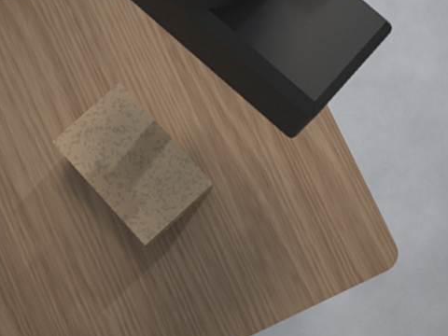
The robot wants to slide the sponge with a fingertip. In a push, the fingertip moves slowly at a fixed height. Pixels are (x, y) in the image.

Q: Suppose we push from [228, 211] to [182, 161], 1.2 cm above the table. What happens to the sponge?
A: It slides, and turns counterclockwise by about 20° (seen from above).
